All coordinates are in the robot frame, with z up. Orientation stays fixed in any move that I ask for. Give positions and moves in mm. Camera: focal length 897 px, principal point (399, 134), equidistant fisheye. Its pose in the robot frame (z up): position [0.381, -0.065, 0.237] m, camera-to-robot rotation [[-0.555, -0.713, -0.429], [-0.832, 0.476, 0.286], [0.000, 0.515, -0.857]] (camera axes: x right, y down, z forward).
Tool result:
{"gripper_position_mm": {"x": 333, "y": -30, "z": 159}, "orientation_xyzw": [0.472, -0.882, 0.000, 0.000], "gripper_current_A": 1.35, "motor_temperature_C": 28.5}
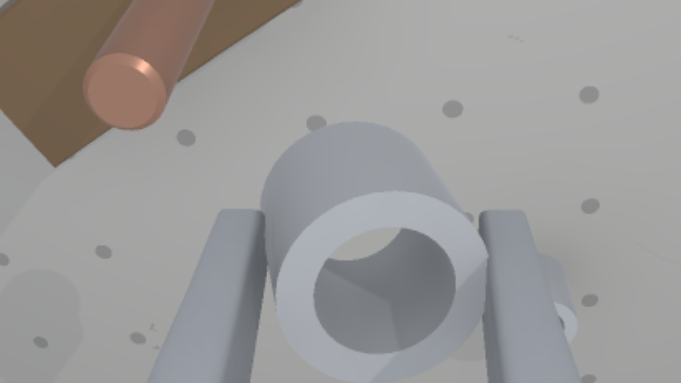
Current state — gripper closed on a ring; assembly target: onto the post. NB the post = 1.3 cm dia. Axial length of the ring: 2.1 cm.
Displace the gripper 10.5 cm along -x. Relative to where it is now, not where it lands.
{"x": -105, "y": 0, "z": 0}
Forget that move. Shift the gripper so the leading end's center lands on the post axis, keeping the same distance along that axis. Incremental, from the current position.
{"x": 20, "y": 28, "z": 0}
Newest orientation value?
[0.472, -0.882, 0.000, 0.000]
